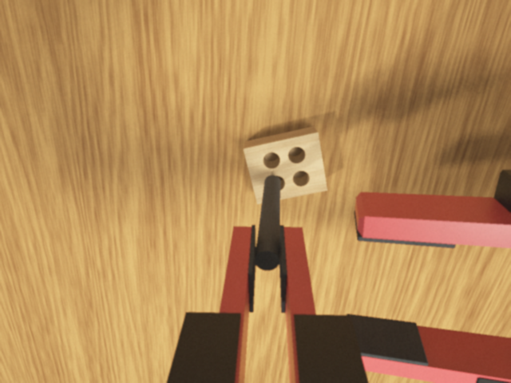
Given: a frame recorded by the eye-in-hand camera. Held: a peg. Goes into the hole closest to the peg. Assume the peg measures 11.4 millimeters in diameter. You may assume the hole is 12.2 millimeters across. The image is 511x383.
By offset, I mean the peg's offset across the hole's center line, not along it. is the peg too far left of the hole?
yes
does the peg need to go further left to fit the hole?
no
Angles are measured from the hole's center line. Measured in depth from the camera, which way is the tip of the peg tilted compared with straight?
Toward the camera
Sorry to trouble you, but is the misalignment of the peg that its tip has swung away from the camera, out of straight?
No
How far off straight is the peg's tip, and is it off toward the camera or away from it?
3.7°, toward the camera
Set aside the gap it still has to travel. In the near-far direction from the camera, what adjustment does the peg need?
Move it farther from the camera.
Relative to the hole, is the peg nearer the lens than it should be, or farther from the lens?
Nearer
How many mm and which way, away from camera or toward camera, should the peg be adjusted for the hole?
3.9 mm away from the camera.
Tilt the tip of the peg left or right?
Left
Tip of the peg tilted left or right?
Right
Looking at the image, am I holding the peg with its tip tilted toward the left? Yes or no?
No
